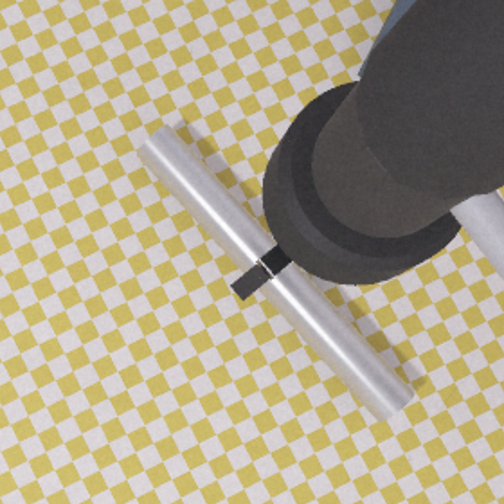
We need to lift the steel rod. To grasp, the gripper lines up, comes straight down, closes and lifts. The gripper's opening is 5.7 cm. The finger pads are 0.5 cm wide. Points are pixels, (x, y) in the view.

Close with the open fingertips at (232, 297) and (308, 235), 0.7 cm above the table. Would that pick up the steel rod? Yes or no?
Yes
